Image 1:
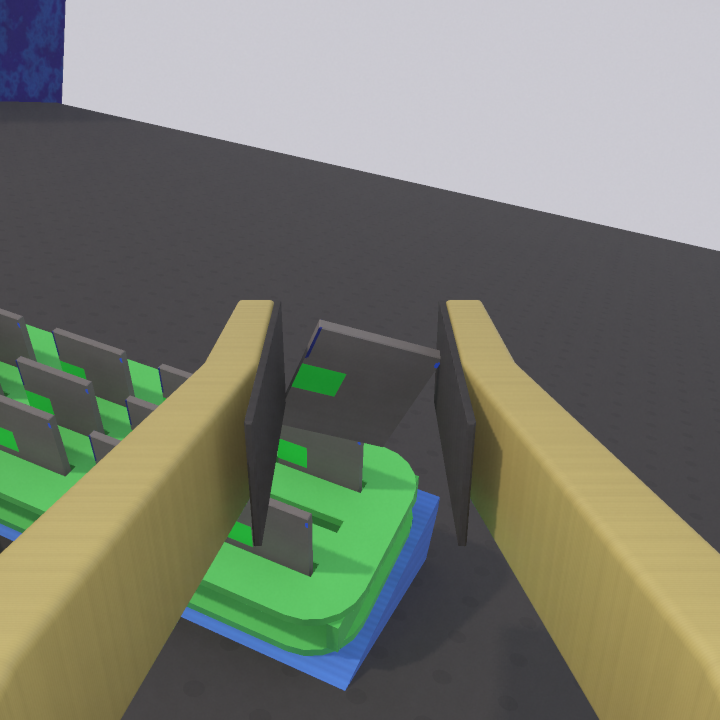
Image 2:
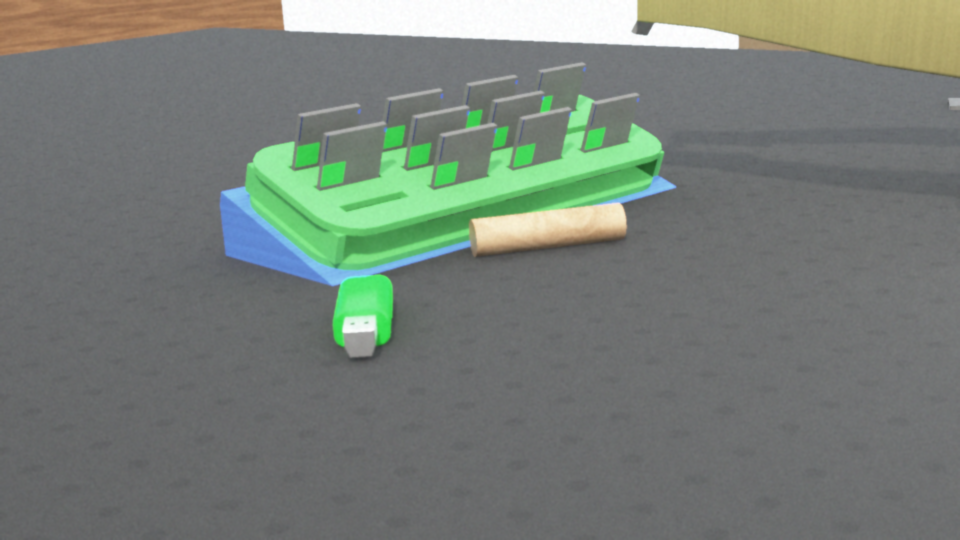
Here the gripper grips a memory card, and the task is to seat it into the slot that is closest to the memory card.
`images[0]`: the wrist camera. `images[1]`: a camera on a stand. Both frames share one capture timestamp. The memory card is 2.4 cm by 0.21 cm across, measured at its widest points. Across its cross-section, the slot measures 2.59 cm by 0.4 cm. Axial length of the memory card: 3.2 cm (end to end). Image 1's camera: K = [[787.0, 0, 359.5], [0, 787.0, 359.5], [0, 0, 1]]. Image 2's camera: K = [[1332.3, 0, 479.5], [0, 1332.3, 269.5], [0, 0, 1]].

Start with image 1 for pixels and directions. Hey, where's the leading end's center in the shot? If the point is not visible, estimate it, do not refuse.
(329, 431)

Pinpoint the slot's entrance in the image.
(294, 508)

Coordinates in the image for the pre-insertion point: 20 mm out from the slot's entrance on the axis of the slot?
(292, 454)

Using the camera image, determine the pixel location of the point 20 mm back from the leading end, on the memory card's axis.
(360, 377)

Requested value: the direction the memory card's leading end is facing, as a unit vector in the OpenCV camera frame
[-0.33, 0.59, 0.73]

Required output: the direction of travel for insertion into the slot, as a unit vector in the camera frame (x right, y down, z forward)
[-0.03, 0.77, 0.64]

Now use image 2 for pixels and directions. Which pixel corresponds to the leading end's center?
(638, 34)

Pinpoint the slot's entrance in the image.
(577, 128)

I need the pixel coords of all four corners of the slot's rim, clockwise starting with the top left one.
(550, 132), (597, 121), (604, 125), (557, 136)

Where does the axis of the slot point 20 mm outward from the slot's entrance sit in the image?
(589, 80)

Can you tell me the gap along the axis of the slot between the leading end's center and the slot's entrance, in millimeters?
40 mm

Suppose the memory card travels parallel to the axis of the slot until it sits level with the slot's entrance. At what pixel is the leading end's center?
(614, 131)

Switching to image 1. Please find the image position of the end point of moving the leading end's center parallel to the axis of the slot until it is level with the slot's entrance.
(328, 547)

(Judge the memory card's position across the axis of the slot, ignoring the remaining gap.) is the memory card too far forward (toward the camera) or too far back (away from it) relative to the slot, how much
too far forward, 12 mm

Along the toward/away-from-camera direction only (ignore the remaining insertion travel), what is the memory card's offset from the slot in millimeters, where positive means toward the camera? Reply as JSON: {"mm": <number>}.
{"mm": 12}

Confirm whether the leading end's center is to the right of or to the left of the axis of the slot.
right

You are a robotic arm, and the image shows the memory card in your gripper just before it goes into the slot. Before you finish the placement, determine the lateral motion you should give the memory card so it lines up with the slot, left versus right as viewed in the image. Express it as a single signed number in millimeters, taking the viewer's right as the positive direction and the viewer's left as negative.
-8 mm

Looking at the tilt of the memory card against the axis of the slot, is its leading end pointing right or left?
left

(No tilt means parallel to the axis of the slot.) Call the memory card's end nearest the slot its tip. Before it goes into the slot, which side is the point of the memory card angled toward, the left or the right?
It's angled toward the left.

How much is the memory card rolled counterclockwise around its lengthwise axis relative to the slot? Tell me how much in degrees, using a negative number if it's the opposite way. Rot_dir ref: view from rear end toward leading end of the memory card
24

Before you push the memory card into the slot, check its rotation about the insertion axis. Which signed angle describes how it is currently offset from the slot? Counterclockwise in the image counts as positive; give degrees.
+24°

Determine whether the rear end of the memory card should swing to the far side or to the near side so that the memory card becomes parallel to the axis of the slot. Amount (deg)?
far side, 12 degrees
